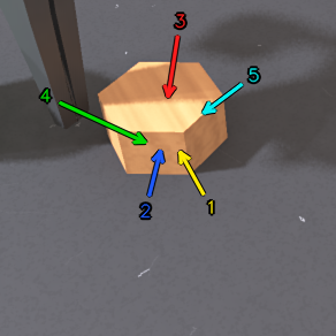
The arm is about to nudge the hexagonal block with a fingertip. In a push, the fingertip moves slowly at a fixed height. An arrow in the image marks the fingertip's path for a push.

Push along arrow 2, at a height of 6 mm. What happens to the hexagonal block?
It slides along with almost no turn.
